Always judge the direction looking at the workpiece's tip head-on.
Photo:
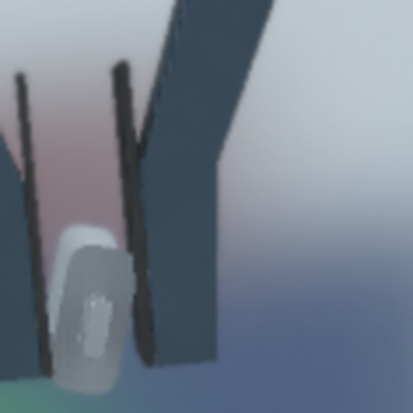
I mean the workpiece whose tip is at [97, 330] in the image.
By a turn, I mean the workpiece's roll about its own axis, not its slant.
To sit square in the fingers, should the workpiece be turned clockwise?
No
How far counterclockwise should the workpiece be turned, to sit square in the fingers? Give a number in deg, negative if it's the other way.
15.6
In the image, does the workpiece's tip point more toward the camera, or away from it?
Toward
